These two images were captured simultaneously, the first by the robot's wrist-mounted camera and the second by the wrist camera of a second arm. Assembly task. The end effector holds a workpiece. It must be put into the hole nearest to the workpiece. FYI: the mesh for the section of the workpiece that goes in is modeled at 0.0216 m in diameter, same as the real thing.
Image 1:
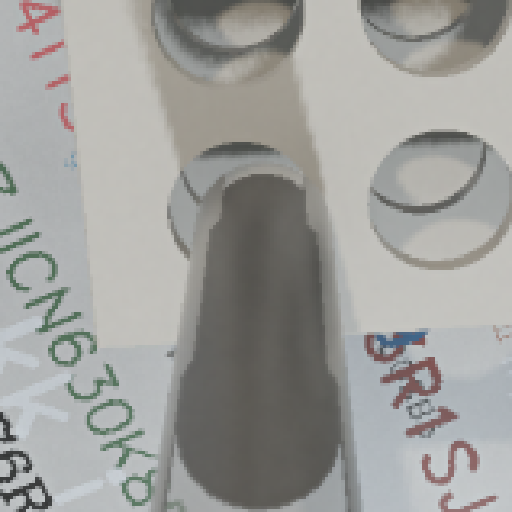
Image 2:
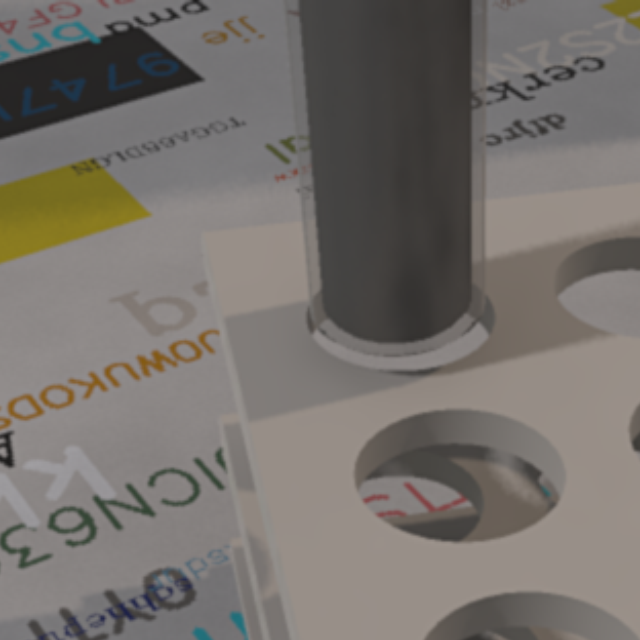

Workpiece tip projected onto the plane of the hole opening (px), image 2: (397,331)
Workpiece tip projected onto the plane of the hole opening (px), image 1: (263,218)
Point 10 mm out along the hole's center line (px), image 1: (240,232)
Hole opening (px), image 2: (400,315)
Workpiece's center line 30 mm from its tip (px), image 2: (387,72)
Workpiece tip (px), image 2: (397,311)
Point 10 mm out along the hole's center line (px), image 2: (401,244)
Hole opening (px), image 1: (241,212)
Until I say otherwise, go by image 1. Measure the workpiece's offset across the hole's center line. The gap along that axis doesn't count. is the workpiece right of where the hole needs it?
yes
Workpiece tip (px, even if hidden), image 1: (263,224)
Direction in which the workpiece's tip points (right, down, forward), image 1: [0.01, -0.31, 0.95]
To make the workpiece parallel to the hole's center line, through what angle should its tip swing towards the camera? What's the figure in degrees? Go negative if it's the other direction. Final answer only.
-2.3
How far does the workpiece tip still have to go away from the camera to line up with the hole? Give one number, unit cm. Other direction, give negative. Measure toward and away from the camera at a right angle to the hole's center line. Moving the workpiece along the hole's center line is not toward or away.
-0.1
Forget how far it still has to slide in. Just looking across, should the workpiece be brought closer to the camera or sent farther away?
closer
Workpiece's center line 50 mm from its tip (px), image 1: (260,366)
